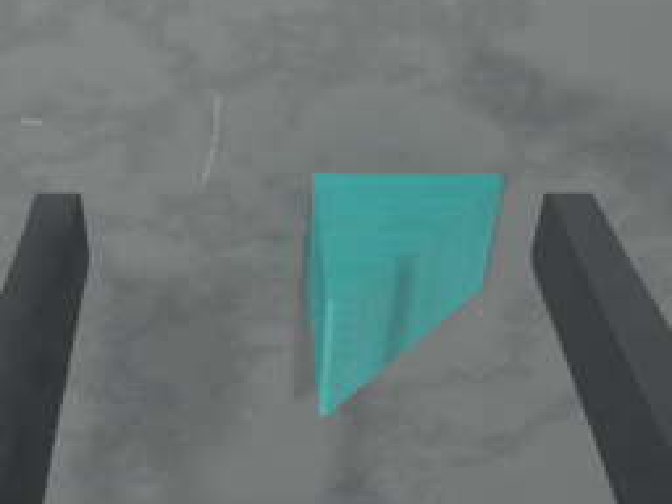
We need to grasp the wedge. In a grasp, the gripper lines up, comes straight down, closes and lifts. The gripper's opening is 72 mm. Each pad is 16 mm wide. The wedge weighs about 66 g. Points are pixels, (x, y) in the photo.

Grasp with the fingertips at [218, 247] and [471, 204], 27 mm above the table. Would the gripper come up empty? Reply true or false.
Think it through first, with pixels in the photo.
Way in: clear.
The fingers overlap it by 21 mm from their tips.
They meet a corner or a slope.
That's too steep for friction to hold.
Answer: true
